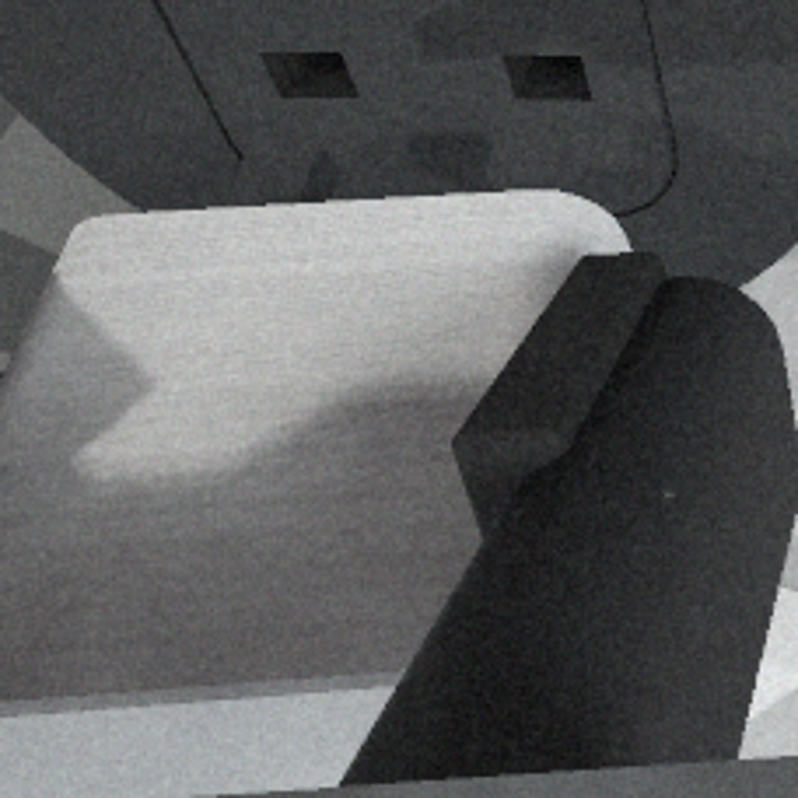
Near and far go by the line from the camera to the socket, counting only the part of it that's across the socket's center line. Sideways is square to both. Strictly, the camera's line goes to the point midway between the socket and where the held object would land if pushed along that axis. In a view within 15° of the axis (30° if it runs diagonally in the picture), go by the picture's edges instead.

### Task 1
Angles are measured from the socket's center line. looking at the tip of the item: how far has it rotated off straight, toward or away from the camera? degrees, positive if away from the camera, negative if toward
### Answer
-6°
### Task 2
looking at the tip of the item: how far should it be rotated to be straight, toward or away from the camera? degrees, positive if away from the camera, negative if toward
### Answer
+6°
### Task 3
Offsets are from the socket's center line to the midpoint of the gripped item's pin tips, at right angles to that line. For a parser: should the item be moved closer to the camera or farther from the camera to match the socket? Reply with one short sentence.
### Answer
It should be moved closer to the camera.
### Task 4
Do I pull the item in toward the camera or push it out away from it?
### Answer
Pull it in toward the camera, 0.7 mm.
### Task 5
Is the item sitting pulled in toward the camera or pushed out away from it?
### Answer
Pushed out away from the camera, 0.7 mm.
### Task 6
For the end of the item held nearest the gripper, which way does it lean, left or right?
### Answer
right
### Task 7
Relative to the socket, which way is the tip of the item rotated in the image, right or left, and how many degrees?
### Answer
Left, 6 degrees
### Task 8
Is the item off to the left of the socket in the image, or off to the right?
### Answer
It's off to the right.
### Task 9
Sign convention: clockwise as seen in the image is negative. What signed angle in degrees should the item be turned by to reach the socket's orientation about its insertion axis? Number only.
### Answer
-4
